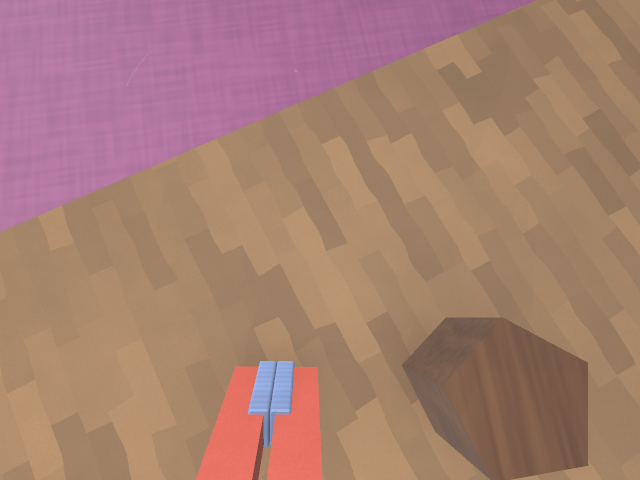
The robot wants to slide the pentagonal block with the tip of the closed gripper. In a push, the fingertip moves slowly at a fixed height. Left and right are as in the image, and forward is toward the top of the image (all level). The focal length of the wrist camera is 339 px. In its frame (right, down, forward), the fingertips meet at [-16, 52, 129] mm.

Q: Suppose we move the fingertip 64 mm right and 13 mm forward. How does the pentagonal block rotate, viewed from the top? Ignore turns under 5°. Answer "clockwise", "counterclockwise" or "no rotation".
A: clockwise
